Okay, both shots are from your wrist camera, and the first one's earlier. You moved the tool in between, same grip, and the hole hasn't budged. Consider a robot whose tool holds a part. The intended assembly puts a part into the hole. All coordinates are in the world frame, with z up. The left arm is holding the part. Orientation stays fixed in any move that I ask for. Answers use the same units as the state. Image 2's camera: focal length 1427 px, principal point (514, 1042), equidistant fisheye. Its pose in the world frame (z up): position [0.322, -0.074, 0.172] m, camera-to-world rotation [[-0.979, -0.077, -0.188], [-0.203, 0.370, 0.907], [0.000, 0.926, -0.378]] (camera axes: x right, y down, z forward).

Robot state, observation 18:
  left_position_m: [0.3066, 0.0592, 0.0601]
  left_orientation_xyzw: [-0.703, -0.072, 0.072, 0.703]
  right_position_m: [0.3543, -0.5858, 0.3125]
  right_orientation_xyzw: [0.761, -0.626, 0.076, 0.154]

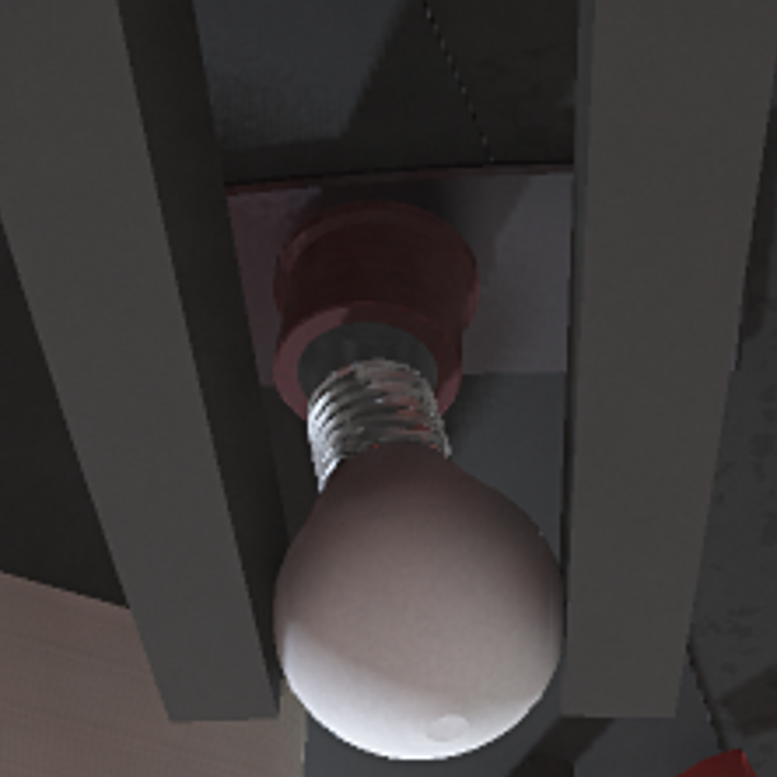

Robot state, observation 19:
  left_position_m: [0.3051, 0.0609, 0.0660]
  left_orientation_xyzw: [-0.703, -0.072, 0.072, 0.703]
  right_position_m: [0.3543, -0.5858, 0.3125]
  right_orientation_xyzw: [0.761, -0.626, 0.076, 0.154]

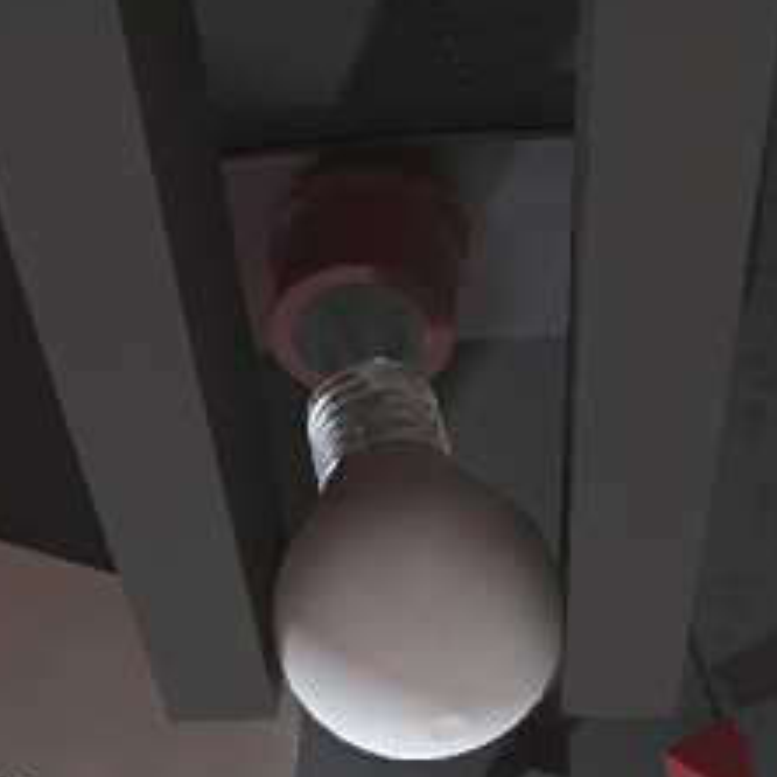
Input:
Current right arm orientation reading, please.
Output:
[0.761, -0.626, 0.076, 0.154]

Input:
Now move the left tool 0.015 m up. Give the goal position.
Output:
[0.3051, 0.0609, 0.0810]
